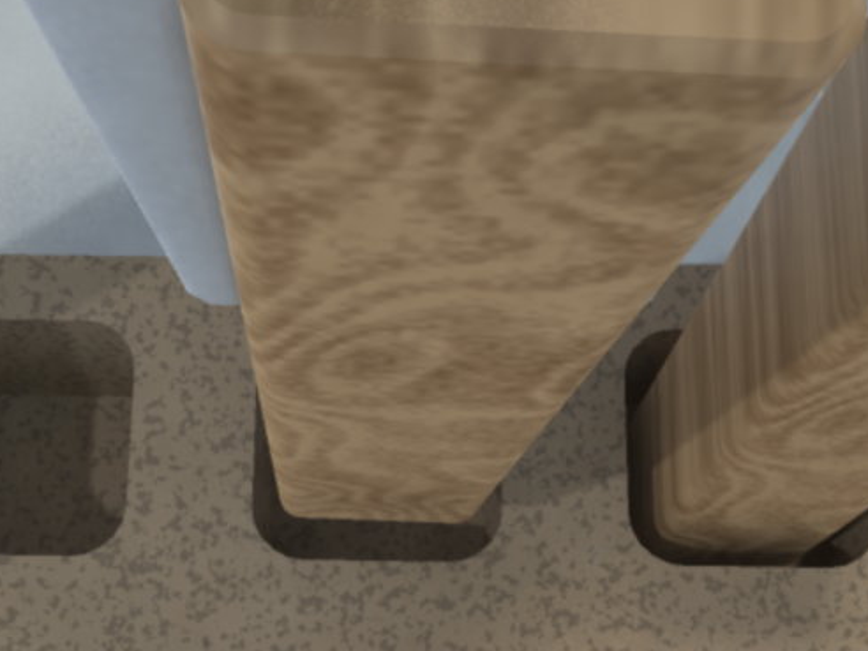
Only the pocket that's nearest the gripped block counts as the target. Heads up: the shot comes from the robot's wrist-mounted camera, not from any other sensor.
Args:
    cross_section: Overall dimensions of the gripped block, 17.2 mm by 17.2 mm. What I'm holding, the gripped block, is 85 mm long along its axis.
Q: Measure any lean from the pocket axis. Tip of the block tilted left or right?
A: Left
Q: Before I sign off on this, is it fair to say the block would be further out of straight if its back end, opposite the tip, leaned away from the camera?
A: No
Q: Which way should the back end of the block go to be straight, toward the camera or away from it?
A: Away from the camera, by 7°.
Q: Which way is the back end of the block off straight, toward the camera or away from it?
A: Toward the camera, by 7°.
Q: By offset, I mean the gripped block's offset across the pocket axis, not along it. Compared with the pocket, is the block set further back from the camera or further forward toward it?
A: Further forward
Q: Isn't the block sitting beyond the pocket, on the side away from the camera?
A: No
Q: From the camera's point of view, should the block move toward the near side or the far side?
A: Toward the far side.
